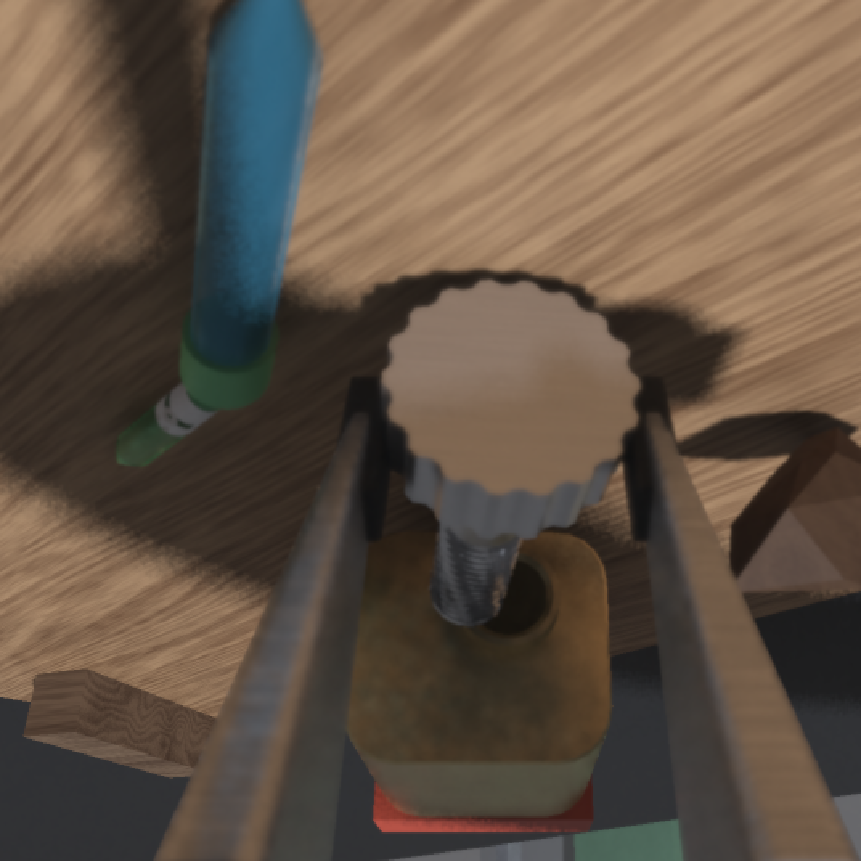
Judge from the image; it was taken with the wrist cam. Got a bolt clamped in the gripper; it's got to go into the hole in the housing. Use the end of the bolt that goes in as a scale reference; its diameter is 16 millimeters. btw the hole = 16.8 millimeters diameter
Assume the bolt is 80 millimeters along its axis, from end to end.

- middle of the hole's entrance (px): (507, 593)
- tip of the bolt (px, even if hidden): (466, 592)
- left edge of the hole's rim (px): (468, 596)
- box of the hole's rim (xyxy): [468, 556, 547, 632]
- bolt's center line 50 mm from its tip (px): (491, 477)
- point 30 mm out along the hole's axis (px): (508, 541)
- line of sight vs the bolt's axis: 23°
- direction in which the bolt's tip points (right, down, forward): [-0.12, 0.54, 0.83]
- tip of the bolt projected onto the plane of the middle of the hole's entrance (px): (467, 595)
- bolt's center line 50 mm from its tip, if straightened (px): (457, 494)
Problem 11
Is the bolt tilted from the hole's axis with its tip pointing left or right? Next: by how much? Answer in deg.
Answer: left, 7°
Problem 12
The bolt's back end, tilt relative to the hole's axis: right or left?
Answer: right
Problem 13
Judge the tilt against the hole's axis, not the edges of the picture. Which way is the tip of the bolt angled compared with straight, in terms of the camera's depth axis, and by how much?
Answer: Toward the camera, 3°
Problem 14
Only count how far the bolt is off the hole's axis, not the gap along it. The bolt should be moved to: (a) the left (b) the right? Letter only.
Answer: b
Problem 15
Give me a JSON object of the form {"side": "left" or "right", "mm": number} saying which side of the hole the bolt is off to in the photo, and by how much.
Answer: {"side": "left", "mm": 8.6}
